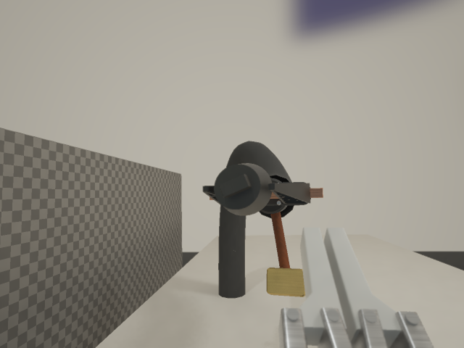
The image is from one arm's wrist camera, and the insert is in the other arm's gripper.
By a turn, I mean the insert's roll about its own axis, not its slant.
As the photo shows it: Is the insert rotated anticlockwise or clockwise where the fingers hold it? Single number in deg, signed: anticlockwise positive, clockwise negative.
+21
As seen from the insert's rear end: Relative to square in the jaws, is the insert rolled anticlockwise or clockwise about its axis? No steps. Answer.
Clockwise
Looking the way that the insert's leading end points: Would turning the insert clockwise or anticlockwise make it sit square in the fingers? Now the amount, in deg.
21 degrees anticlockwise
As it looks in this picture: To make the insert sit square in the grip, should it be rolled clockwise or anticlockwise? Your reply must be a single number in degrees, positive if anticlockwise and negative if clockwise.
-21
